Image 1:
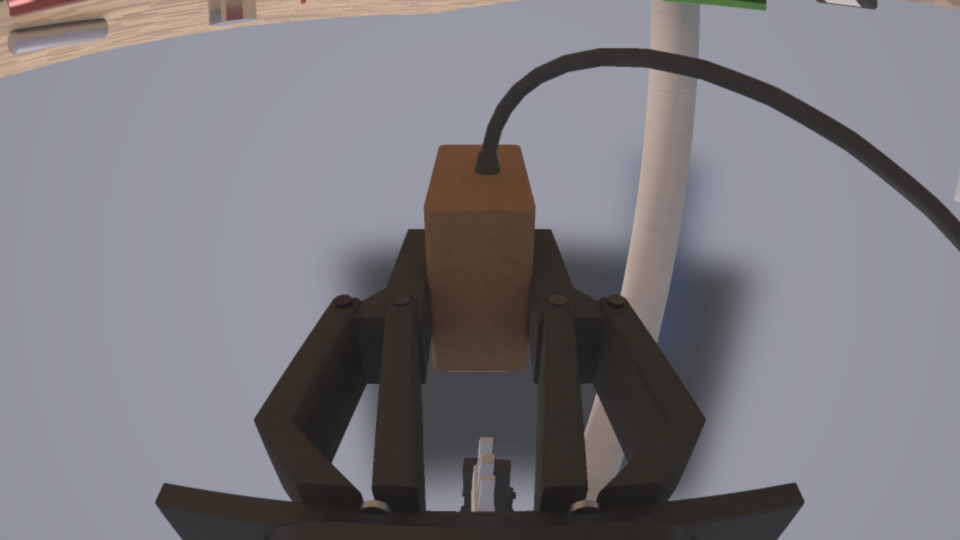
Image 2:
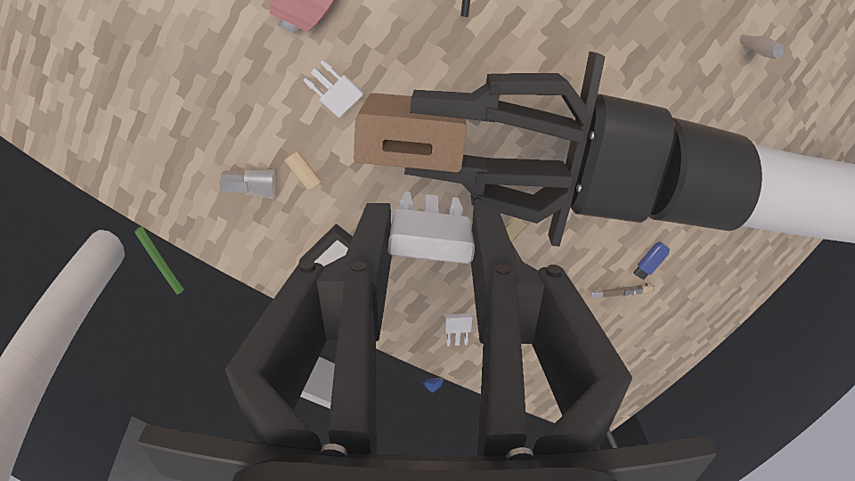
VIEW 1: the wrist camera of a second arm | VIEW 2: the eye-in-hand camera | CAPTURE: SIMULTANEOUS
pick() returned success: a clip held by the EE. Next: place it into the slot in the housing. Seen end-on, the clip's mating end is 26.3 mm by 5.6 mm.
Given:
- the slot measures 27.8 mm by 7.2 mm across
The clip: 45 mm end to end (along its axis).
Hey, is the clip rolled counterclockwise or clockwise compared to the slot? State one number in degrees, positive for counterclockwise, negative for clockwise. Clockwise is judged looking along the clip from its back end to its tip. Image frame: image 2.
-1
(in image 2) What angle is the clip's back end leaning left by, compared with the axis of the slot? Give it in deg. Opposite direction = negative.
0
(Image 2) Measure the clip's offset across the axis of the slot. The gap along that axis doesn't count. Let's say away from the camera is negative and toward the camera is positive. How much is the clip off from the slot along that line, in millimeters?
-0.8 mm
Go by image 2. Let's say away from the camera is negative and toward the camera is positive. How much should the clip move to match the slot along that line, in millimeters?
+0.8 mm
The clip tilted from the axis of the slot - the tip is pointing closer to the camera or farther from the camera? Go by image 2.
farther
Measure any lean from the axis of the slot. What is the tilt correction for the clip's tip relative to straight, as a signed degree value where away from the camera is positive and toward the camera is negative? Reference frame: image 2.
-3°
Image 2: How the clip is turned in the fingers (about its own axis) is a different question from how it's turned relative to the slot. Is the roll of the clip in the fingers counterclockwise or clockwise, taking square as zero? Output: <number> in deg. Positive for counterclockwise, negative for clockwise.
-6
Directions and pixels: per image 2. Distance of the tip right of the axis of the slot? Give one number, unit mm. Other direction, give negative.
13.9
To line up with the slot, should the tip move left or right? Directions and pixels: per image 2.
left
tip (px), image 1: [487, 458]
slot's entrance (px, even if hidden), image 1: [486, 314]
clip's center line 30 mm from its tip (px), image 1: [482, 499]
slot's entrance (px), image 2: [407, 147]
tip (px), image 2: [430, 200]
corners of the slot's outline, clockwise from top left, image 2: [382, 139], [432, 143], [431, 155], [382, 151]
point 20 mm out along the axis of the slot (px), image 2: [405, 160]
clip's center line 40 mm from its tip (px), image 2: [431, 243]
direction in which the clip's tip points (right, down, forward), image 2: [0.00, -0.46, 0.89]
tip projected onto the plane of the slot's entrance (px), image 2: [431, 151]
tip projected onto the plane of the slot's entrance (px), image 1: [488, 337]
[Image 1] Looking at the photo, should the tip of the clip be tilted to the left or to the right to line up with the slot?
To the left.
